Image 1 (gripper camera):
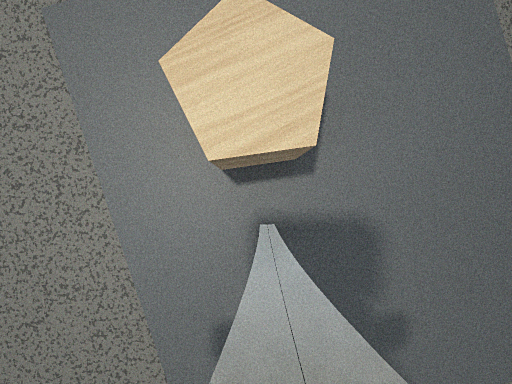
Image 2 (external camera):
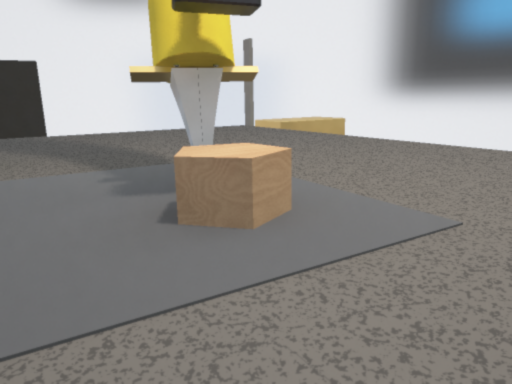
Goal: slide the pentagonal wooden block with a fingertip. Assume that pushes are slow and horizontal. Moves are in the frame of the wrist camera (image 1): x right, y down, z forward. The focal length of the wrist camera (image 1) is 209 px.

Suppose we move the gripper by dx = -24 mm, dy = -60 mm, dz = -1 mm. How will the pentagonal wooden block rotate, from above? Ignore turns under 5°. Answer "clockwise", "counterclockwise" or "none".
clockwise

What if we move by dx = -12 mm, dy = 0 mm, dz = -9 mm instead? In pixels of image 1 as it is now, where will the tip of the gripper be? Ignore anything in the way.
[247, 235]
